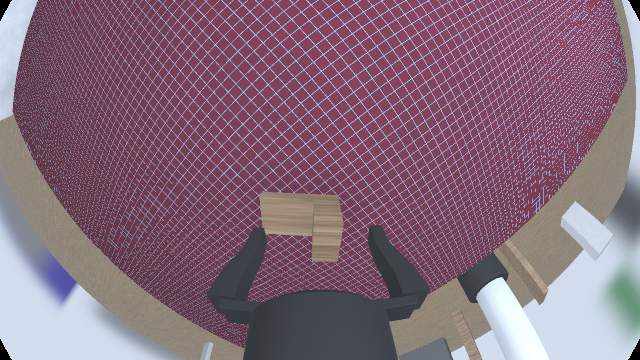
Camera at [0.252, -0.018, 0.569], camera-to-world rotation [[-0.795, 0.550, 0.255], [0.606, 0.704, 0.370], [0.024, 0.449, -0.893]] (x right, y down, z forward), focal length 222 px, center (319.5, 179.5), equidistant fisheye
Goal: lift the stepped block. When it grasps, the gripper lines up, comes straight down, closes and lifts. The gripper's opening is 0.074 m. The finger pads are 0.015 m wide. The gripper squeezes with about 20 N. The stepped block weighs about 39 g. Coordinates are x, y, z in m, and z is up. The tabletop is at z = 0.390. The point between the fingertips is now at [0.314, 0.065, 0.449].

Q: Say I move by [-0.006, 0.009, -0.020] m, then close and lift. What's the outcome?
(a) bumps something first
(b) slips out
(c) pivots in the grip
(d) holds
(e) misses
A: d
